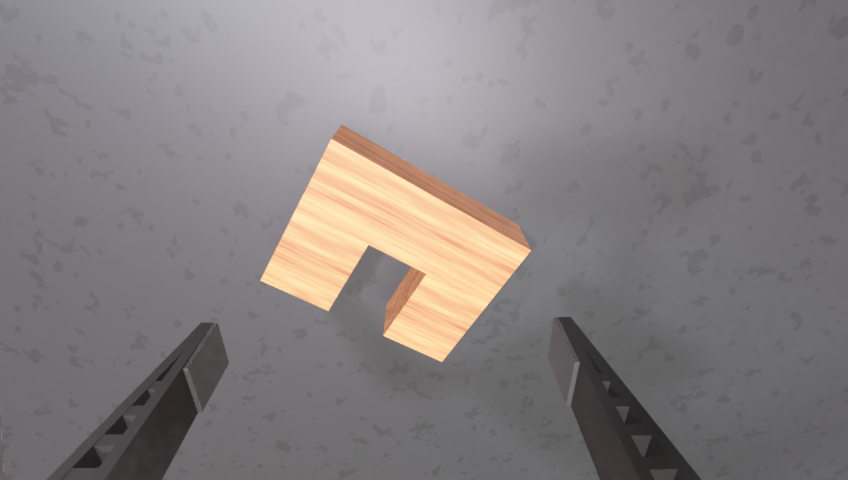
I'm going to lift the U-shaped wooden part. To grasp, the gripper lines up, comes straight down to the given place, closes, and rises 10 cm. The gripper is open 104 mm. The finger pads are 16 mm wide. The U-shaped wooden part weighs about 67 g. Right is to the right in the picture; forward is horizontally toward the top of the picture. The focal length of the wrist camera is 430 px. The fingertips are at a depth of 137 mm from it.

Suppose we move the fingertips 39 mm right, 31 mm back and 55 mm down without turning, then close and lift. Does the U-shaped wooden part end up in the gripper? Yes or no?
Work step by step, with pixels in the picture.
Open fingertips: (370, 315) and (592, 312)
Their height above the table: 8 mm
Way in: clear.
The fingers overlap it by 15 mm from their tips.
Width at the pads: 31 mm
Once gripped, the pads press on it about 5° from head-on.
Weight: about 67 g
Center of mass: (398, 246), 40 mm horizontally from the middle of where it's gripped
The pads can hold that.
Answer: Yes

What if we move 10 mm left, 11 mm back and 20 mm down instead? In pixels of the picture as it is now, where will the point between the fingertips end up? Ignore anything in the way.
(364, 327)

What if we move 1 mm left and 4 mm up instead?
(385, 349)

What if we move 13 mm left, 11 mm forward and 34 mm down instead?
(358, 258)

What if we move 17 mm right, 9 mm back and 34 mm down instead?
(435, 301)

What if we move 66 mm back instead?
(394, 473)

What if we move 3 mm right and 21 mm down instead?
(399, 302)
